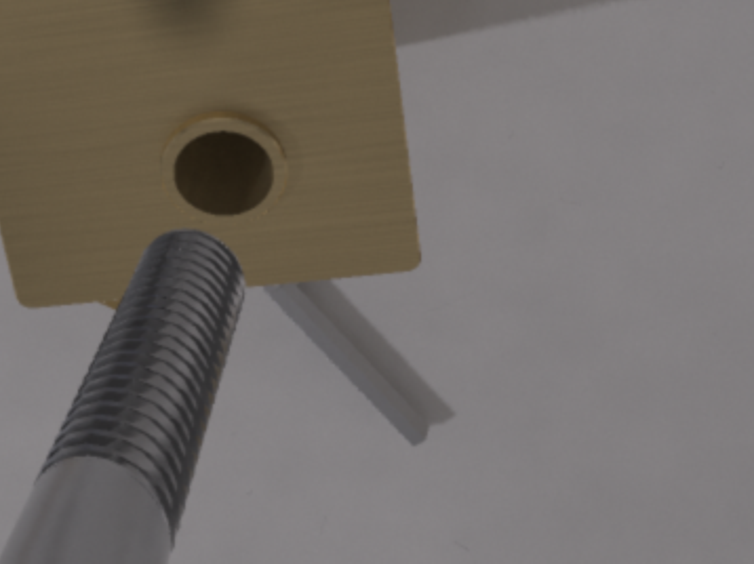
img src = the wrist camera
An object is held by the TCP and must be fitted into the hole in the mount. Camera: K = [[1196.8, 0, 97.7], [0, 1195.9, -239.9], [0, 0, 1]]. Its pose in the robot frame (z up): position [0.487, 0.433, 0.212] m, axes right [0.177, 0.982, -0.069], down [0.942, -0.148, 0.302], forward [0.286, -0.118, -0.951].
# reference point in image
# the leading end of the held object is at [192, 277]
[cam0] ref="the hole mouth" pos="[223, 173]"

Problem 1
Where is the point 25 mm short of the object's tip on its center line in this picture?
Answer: [154, 378]

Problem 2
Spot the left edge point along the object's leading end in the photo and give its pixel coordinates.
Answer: [143, 272]

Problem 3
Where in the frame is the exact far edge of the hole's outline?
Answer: [224, 215]

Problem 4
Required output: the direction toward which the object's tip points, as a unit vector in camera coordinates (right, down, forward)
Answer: [0.27, -0.09, 0.96]

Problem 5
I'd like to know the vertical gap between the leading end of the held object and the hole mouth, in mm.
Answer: 36.1 mm

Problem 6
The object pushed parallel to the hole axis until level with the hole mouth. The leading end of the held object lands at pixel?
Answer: [191, 128]

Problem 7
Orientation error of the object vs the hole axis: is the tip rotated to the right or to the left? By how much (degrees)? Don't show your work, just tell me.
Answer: Right, 11°

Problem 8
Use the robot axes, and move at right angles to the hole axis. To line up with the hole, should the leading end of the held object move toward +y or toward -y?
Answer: +y

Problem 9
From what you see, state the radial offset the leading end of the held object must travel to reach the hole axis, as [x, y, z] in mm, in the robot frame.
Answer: [9.8, 4.2, 0.0]

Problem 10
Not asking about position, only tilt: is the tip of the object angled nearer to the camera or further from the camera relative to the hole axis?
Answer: Further

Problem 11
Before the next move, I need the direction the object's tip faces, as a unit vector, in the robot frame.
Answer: [0.24, 0.16, -0.96]

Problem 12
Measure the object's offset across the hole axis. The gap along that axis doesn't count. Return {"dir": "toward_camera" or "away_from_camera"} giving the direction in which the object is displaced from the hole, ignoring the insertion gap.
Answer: {"dir": "toward_camera"}

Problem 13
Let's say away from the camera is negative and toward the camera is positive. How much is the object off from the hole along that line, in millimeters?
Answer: +9.2 mm

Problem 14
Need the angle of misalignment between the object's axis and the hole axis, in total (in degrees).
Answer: 17°
